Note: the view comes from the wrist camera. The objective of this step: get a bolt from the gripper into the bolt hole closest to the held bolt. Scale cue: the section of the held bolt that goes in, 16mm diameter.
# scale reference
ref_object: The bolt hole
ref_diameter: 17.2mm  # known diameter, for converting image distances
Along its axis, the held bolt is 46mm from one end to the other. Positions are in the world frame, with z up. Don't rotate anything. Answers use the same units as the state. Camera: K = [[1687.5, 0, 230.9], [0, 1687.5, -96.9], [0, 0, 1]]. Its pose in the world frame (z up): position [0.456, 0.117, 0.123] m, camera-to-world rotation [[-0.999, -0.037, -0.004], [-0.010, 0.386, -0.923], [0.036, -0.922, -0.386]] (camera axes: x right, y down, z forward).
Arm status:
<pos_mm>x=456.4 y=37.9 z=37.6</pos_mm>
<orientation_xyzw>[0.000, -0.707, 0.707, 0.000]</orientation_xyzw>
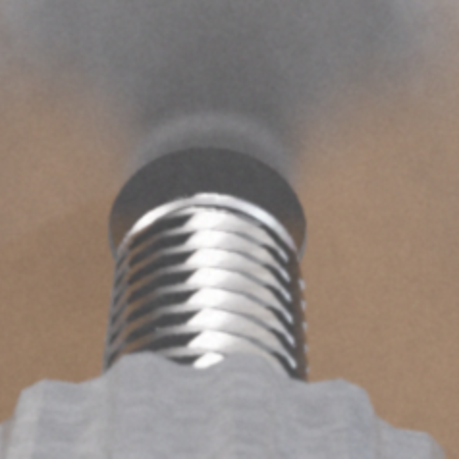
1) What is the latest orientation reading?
[0.000, -0.707, 0.707, 0.000]
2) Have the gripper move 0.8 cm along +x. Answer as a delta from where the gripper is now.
x=8.0 y=0.0 z=0.0
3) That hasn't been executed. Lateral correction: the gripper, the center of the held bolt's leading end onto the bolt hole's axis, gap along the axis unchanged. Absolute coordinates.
x=456.6 y=37.9 z=37.5
